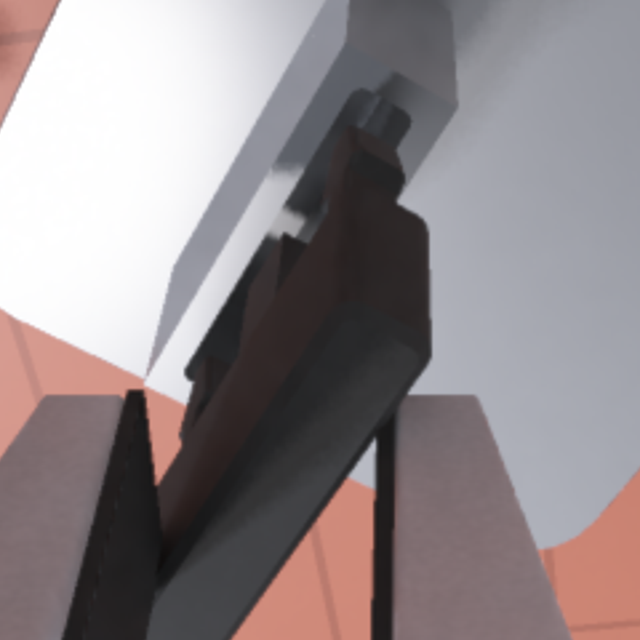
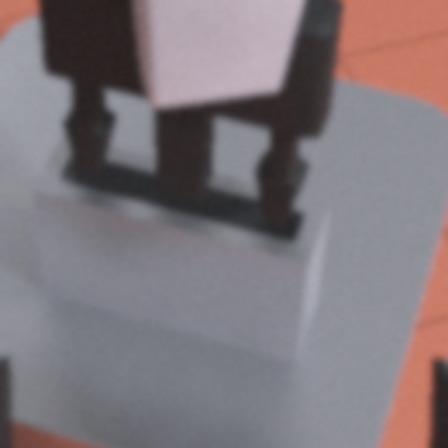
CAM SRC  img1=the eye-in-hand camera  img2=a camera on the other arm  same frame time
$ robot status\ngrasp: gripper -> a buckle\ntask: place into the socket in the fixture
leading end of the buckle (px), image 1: [291, 270]
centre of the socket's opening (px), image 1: [291, 254]
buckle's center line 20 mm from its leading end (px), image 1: [278, 377]
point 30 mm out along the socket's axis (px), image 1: [271, 419]
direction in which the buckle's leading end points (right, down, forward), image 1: [0.00, -0.61, 0.79]
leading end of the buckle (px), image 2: [184, 184]
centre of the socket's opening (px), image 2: [180, 196]
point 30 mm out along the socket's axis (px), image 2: [182, 52]
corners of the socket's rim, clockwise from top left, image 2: [72, 150], [307, 212], [295, 244], [56, 180]
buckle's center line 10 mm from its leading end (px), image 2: [184, 138]
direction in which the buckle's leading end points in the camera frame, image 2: [-0.03, 0.61, 0.79]
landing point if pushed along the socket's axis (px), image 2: [183, 195]
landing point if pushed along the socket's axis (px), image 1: [292, 258]

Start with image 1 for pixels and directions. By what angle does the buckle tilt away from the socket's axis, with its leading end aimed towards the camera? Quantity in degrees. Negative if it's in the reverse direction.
0.0

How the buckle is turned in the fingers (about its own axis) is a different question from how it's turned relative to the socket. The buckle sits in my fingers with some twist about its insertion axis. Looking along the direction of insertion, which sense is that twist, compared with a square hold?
Clockwise

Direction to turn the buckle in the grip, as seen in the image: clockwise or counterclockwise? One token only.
counterclockwise
